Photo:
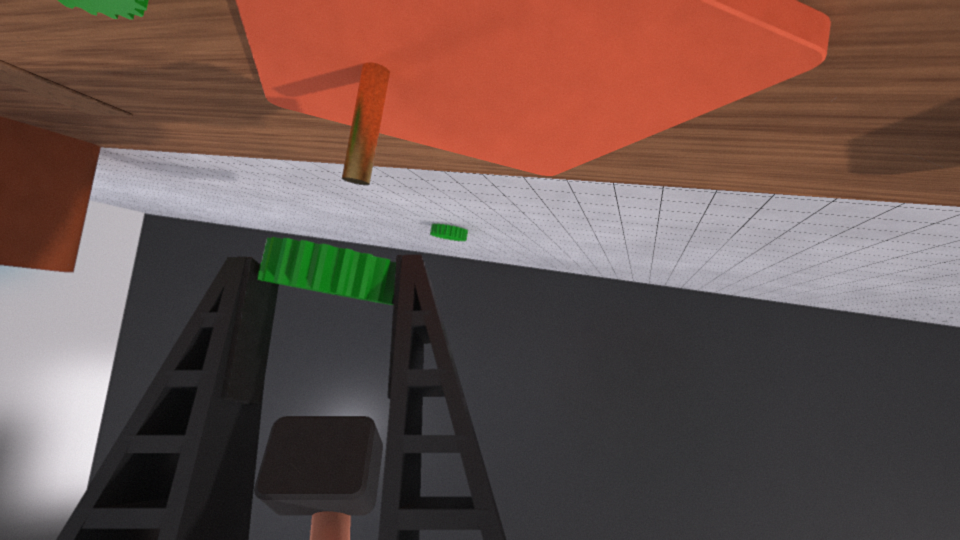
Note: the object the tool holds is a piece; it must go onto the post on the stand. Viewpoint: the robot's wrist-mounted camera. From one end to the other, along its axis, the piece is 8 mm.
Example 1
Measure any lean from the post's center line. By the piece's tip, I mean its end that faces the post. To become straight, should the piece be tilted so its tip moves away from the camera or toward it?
It should be tilted so its tip moves toward the camera.
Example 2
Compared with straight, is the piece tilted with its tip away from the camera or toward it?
It's tilted with its tip away from the camera.
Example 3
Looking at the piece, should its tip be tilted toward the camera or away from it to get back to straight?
toward
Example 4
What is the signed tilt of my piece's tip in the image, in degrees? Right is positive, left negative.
2°
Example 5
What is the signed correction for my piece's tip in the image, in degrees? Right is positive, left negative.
-2°
